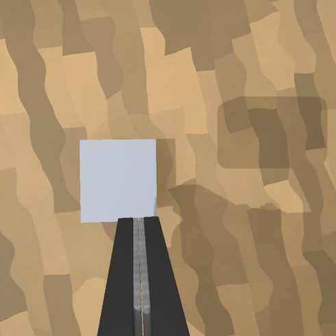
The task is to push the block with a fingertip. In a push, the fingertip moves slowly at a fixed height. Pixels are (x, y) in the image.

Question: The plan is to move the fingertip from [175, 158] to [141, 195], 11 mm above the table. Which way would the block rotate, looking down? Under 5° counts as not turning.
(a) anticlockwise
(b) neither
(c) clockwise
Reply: c
